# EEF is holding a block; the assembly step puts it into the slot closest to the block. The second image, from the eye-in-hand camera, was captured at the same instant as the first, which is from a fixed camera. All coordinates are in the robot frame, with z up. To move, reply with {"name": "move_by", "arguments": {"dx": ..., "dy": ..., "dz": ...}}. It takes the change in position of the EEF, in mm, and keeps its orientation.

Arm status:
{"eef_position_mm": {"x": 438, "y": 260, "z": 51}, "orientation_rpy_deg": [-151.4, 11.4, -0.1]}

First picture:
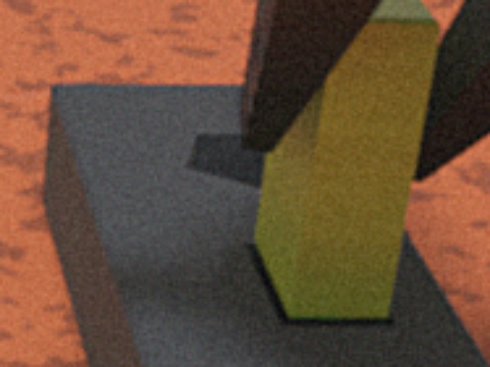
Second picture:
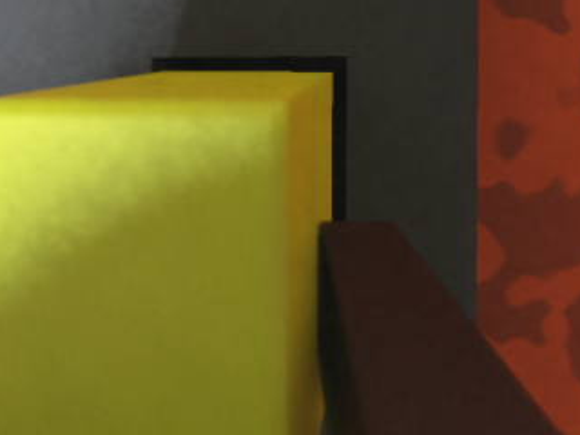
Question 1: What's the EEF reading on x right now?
438
